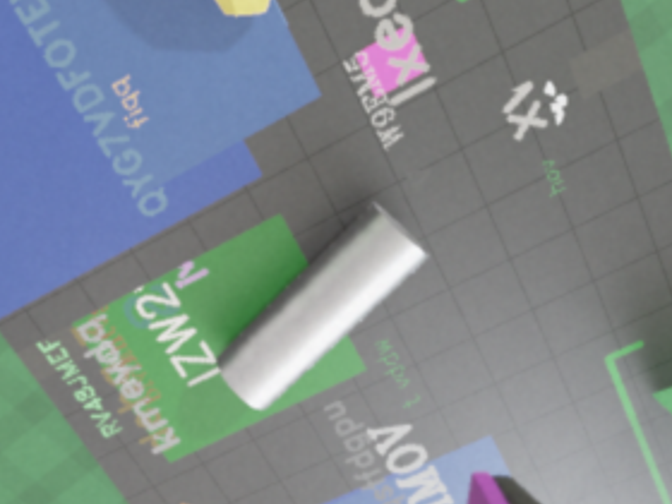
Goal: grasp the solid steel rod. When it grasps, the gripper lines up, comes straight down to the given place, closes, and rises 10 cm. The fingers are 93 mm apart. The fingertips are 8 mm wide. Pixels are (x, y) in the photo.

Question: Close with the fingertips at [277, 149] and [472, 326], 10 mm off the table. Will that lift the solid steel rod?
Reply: Yes.
